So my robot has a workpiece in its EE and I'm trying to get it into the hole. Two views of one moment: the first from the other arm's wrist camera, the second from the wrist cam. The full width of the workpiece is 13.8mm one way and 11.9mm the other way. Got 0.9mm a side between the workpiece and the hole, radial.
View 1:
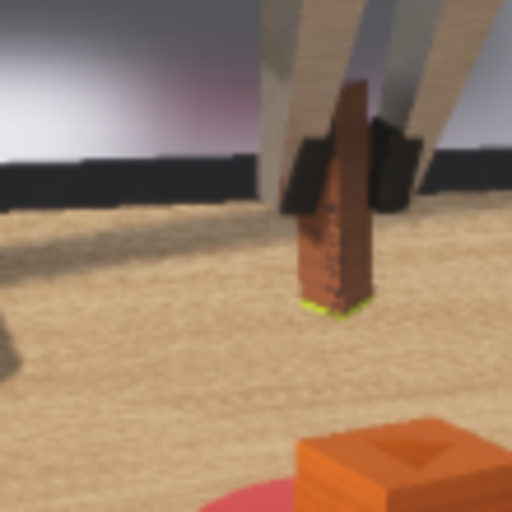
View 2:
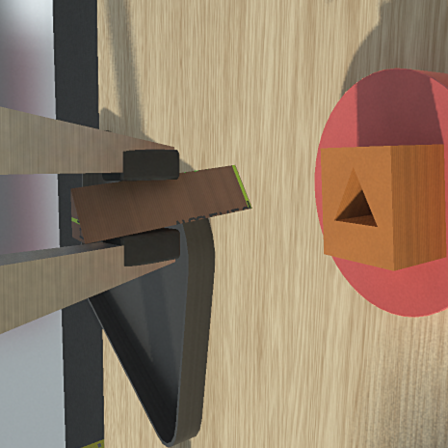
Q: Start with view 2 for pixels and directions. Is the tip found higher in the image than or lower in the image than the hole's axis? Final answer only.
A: Higher
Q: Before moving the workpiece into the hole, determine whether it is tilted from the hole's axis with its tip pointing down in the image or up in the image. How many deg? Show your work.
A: Tip at (238, 192)
30 mm back along its center line: (127, 213)
If it were straight, that would be at (127, 203)
The difference has a component of 10.5 px down in the image
At about 4.14 px/mm, that's 10.5 / 4.14 = 2.5 mm
Its rear end leans asin(2.5 / 30) = 5° that way, so its tip points up in the image
Answer: 5 deg up
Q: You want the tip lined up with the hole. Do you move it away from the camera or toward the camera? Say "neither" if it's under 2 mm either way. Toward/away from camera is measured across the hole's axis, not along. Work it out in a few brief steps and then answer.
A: View 2: tip at (238, 192), hole at (354, 204)
View 1: tip at (338, 308), hole at (412, 450)
Let g be the gap along the axis, d the offset away from view 2's camera, and s the offset downward in view 2
s ≈ -6.5 mm
In view 2 it looks 31.8 mm out along the axis: 0.75 g + 0.66 d + 0.02 s = 31.8
In view 1 it looks -15.0 mm across the axis (right is positive): -0.7 d - 0.72 s = -15.0
Solving: g = 17.8 mm, d = 28.1 mm
Answer: Toward
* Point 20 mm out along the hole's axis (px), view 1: (419, 337)
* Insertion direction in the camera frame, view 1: [-0.05, 0.99, 0.17]
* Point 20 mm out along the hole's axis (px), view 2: (290, 213)
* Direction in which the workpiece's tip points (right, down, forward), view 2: [0.77, -0.13, 0.62]
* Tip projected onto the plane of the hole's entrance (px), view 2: (291, 188)
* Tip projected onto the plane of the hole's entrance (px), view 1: (334, 401)
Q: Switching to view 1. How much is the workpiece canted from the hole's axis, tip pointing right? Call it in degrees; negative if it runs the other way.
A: 4
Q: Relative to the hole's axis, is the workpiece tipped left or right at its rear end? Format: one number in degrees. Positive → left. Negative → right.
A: 4
